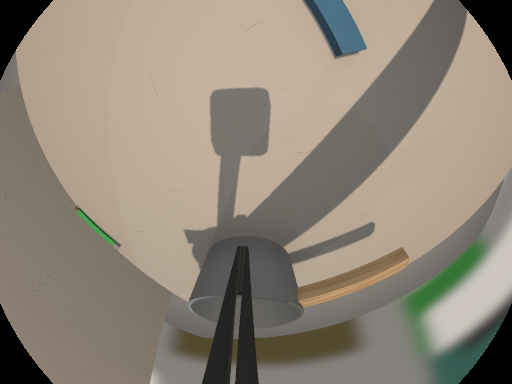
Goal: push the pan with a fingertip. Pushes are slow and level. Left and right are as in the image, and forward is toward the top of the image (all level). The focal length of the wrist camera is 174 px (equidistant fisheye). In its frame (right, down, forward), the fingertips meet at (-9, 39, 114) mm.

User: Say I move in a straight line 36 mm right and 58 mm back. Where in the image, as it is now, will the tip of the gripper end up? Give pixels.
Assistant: (285, 285)

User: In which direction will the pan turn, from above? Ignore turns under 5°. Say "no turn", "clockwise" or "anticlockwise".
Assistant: clockwise

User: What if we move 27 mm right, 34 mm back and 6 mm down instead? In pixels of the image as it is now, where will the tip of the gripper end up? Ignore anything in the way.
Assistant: (277, 267)

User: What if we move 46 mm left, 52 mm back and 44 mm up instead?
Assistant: (187, 321)

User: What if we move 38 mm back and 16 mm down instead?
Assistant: (246, 260)

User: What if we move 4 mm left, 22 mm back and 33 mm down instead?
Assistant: (242, 235)

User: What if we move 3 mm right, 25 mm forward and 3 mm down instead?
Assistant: (247, 217)

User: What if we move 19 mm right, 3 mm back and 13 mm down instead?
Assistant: (270, 237)

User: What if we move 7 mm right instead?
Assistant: (253, 248)

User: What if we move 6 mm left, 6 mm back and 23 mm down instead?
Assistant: (238, 230)
